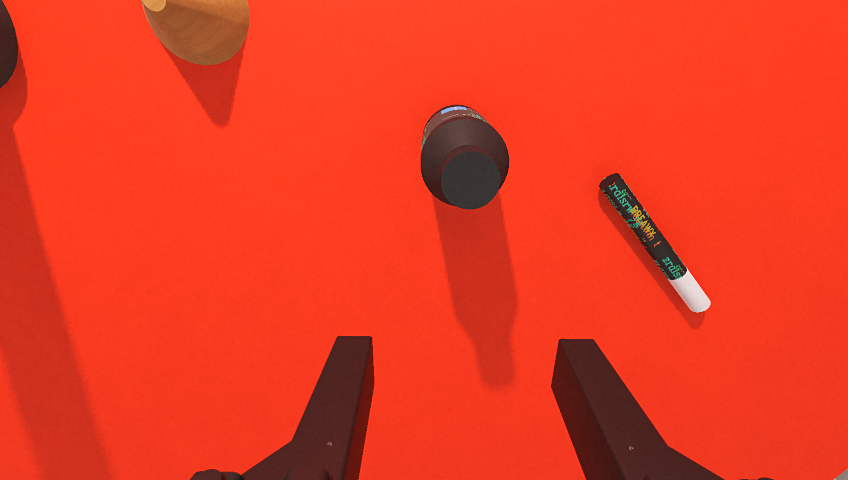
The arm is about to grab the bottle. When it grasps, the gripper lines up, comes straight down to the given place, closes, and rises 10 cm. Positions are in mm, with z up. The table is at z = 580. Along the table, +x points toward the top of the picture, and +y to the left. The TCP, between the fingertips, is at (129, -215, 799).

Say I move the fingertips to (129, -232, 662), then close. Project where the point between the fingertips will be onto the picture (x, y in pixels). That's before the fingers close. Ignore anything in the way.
(474, 198)

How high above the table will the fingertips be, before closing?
82 mm

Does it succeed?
No.
